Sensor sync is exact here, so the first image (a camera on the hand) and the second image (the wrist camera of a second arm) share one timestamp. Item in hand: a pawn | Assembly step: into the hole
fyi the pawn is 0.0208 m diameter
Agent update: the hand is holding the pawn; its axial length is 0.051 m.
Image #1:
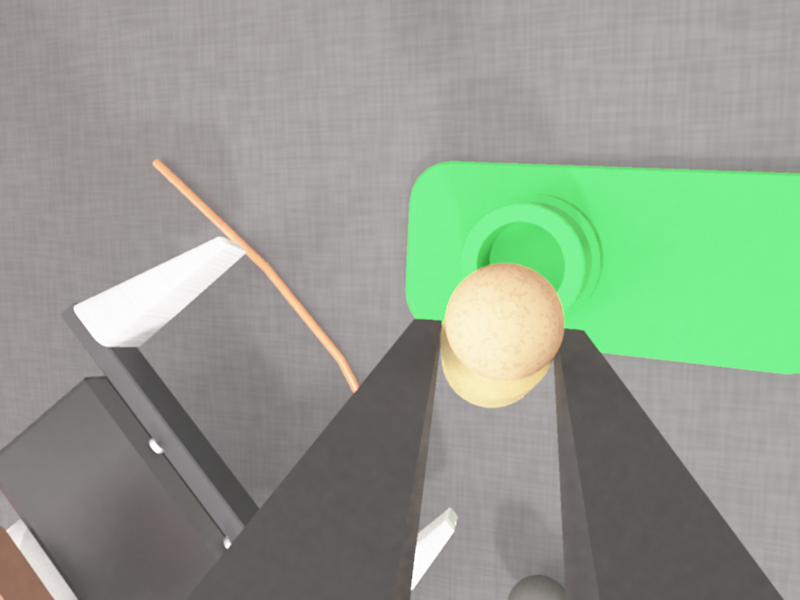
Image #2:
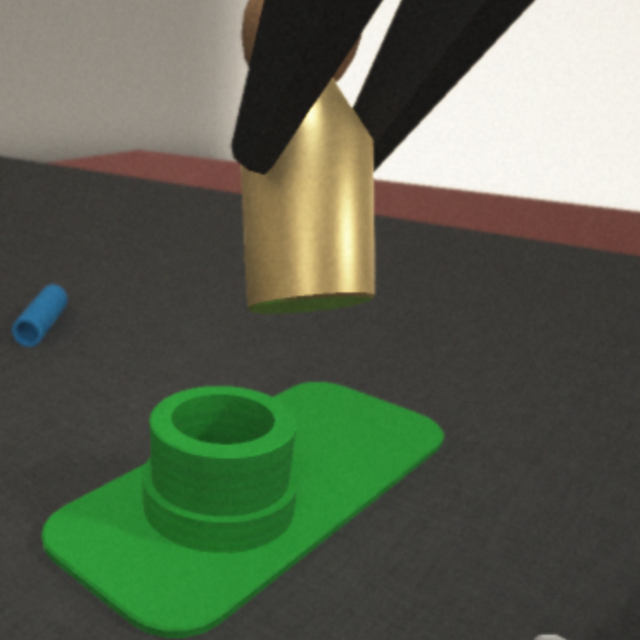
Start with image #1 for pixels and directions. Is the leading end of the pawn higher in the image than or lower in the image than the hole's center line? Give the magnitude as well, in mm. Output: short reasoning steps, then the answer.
Leading end at [491, 358], hole at [519, 266]
Gap along the axis ≈ 27.4 mm
Pushed straight in, it lands at [518, 335]
Its miss has a component of 69.4 px toward the bottom of the picture
Scale that way ≈ 4.08 px/mm
Offset = 69.4 / 4.08 = 17.0 mm
So: lower, 17.0 mm

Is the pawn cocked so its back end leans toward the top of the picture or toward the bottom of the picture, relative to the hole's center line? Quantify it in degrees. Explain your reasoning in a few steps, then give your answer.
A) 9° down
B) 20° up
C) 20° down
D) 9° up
Leading end at [491, 358]
50 mm back along its center line: [508, 311]
If it were straight, that would be at [409, 424]
The difference has a component of 113.5 px toward the top of the picture
At about 6.6 px/mm, that's 113.5 / 6.6 = 17.2 mm
Its back end leans asin(17.2 / 50) = 20° that way, so its leading end points toward the bottom of the picture
So: B

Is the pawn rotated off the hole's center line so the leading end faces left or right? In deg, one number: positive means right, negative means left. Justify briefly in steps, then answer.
Leading end at [491, 358]
50 mm back along its center line: [508, 311]
If it were straight, that would be at [409, 424]
The difference has a component of 88.3 px right
At about 6.51 px/mm, that's 88.3 / 6.51 = 13.6 mm
Its back end leans asin(13.6 / 50) = 16° that way, so its leading end points left
So: -16
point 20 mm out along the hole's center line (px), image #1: [500, 274]
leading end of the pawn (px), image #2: [309, 305]
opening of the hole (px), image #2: [222, 417]
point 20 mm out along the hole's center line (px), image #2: [227, 324]
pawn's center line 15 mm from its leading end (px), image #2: [306, 210]
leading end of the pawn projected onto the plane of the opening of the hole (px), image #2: [291, 445]

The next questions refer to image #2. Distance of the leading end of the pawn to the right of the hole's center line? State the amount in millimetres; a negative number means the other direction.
+14.2

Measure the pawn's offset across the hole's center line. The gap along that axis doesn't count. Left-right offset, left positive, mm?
-14.2 mm
